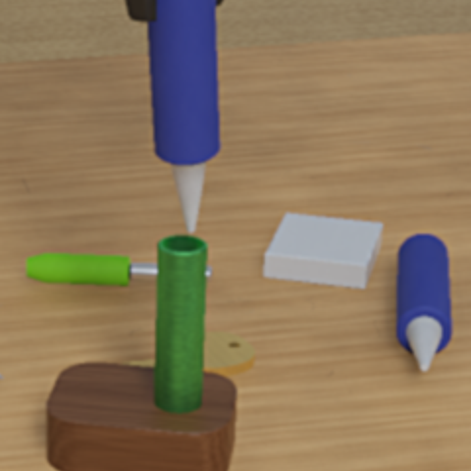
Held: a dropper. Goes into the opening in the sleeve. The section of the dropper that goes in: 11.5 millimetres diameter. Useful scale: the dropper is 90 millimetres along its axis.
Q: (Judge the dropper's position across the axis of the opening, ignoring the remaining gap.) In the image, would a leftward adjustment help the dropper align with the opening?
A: Yes
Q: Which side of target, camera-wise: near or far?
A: Far.
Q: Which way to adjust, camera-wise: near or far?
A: Near.
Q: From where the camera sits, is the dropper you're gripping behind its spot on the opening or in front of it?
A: Behind
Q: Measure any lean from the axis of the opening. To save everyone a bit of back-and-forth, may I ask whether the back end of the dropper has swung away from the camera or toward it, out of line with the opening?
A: Toward
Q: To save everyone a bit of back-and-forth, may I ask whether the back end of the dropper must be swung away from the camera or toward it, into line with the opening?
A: Away
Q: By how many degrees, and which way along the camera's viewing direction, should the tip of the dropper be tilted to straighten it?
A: 9.0° toward the camera
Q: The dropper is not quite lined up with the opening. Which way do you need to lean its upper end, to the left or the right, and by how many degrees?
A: To the right, 3.8°
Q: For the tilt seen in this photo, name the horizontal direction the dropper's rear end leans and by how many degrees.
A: Left, 3.8°
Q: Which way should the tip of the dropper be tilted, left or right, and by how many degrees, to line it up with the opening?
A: Left, 3.8 degrees
